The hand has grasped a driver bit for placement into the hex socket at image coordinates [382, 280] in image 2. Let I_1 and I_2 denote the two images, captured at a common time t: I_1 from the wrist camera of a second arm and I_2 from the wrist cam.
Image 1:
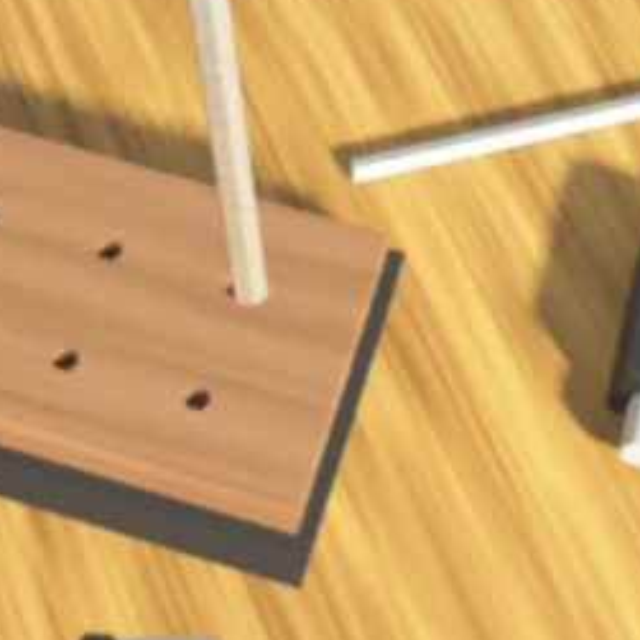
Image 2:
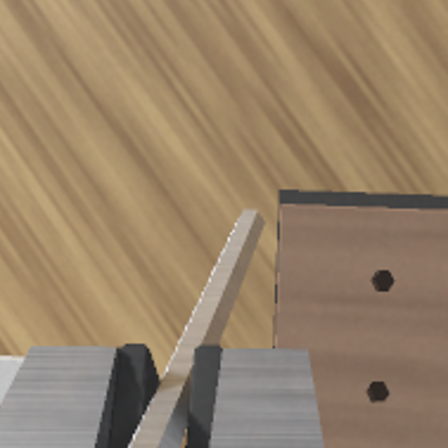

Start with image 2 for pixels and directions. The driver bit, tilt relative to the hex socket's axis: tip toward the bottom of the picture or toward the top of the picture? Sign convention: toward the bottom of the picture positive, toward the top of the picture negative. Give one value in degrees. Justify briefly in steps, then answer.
Tip at (251, 222)
50 mm back along its center line: (197, 346)
If it were straight, that would be at (61, 211)
The difference has a component of 134.3 px toward the bottom of the picture
At about 11.2 px/mm, that's 134.3 / 11.2 = 12.0 mm
Its tail end leans asin(12.0 / 50) = 14° that way, so its tip points toward the top of the picture
Answer: -14
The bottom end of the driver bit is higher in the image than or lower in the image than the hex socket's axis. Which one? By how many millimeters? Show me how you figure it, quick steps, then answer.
Tip at (251, 222), hex socket at (382, 280)
Gap along the axis ≈ 43.2 mm
Pushed straight in, it lands at (340, 226)
Its miss has a component of 53.9 px toward the top of the picture
Scale that way ≈ 6.18 px/mm
Offset = 53.9 / 6.18 = 8.7 mm
Answer: higher, 8.7 mm
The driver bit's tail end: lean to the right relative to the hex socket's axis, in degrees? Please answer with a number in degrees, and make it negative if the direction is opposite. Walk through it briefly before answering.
Tip at (251, 222)
50 mm back along its center line: (197, 346)
If it were straight, that would be at (61, 211)
The difference has a component of 120.7 px to the right
At about 10.37 px/mm, that's 120.7 / 10.37 = 11.6 mm
Its tail end leans asin(11.6 / 50) = 13° that way, so its tip points to the left
Answer: 13
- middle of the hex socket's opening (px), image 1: (197, 397)
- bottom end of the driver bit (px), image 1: (250, 295)
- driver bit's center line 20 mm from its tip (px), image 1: (227, 135)
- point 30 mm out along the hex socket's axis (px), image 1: (203, 277)
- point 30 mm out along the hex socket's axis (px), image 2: (331, 287)
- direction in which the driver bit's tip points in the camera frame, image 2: [-0.01, -0.28, 0.96]
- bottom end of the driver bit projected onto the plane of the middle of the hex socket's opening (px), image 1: (231, 468)
